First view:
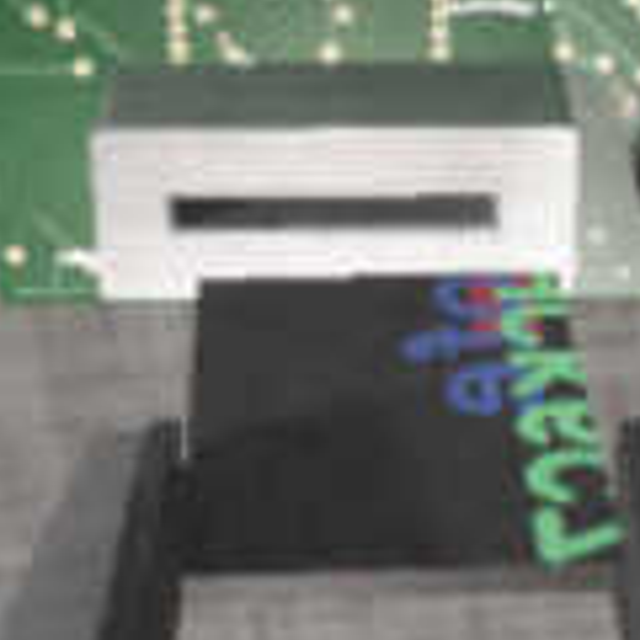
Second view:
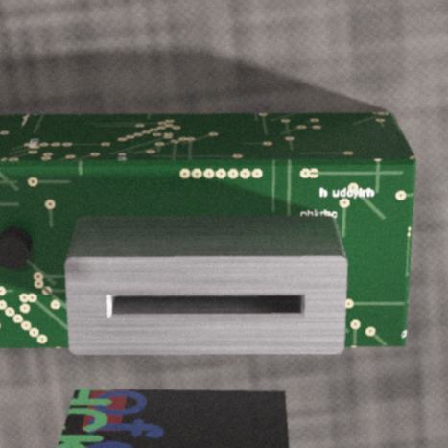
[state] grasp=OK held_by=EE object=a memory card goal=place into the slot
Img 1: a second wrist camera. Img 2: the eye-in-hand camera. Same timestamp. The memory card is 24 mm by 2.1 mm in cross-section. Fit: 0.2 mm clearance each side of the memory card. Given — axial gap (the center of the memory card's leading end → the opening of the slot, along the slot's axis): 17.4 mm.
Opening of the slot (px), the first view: (335, 214)
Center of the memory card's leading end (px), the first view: (377, 284)
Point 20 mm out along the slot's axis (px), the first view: (333, 342)
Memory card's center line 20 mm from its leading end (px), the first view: (392, 456)
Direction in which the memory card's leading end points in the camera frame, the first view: [-0.05, -0.46, 0.89]
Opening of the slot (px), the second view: (206, 306)
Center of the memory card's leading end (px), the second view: (180, 397)
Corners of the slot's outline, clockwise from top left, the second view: (110, 297), (301, 296), (301, 314), (111, 315)
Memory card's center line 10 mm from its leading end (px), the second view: (174, 441)
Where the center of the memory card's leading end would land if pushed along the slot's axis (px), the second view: (183, 326)
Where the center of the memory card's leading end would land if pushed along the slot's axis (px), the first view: (375, 178)

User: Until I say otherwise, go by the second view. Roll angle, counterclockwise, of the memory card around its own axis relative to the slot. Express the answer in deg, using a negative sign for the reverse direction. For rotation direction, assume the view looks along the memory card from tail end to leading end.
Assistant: 0

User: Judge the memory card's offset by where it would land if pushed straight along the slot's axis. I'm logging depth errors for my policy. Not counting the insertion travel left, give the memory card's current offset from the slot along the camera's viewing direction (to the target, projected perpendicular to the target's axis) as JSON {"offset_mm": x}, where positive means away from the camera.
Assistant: {"offset_mm": 3.0}

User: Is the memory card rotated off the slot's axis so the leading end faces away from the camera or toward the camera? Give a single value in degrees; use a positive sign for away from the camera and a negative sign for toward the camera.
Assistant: 3

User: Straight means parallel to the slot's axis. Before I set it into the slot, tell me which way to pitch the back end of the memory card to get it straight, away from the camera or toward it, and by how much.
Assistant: Away from the camera by 3°

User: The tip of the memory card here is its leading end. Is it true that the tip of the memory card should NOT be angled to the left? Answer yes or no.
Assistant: no

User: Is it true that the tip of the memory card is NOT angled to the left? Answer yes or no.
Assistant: yes

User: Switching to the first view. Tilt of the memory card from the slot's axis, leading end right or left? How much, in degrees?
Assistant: Left, 2°
